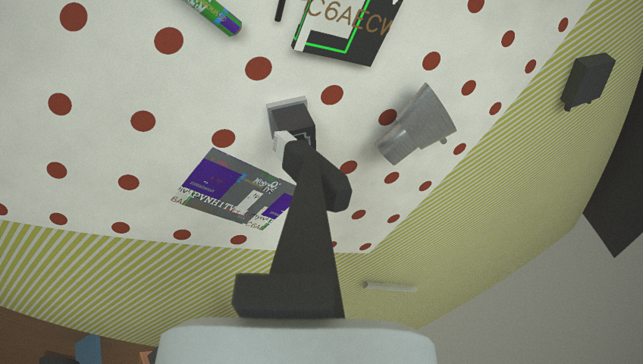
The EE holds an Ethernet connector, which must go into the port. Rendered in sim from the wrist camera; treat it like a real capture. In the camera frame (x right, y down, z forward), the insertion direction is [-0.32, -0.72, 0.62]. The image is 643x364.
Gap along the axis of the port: 6.6 mm
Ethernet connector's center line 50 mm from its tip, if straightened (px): [308, 220]
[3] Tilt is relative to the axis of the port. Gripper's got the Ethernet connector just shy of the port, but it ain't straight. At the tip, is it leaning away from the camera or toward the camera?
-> Away
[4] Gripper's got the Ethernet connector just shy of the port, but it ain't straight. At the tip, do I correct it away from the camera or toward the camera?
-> Toward
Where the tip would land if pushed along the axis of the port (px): [276, 133]
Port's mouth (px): [299, 143]
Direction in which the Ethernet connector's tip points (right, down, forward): [-0.54, -0.50, 0.68]
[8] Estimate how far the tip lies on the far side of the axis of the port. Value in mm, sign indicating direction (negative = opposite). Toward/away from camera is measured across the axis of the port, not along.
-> -12.8
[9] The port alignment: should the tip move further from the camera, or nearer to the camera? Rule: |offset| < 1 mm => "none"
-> Further
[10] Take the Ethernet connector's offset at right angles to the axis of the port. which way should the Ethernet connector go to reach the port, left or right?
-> right
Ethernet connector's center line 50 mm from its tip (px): [335, 194]
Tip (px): [279, 141]
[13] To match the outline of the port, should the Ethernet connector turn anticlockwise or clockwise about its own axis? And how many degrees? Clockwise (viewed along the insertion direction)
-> Anticlockwise, 18°
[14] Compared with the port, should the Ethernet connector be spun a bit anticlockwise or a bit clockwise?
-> anticlockwise
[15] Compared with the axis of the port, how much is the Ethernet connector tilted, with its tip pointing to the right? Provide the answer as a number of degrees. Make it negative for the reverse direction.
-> -16
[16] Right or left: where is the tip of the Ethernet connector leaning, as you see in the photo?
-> left
